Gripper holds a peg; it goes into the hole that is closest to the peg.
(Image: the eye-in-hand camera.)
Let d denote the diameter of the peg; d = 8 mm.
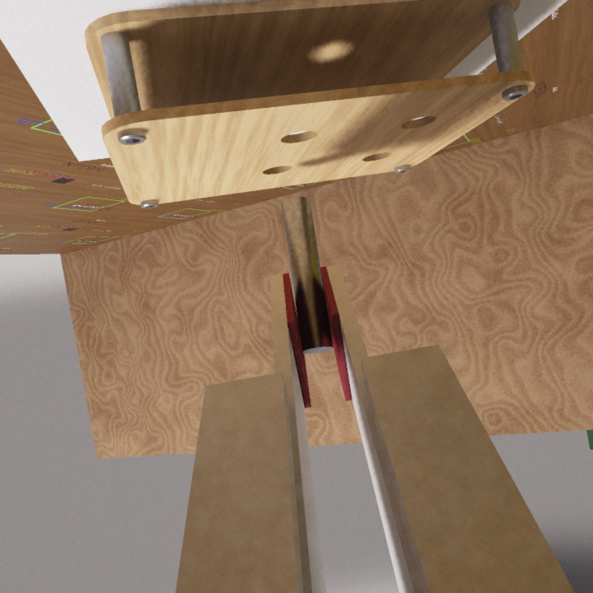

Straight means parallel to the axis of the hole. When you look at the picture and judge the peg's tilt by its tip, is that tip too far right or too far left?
The tip is too far right.

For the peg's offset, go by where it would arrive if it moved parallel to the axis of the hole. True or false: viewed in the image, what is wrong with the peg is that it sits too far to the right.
True

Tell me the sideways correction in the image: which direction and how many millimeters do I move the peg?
Left, 3.4 mm

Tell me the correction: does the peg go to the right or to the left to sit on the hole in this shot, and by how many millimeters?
To the left, 3.4 millimeters

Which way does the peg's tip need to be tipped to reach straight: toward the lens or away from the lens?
Toward the lens, by 16°.

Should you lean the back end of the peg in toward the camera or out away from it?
away
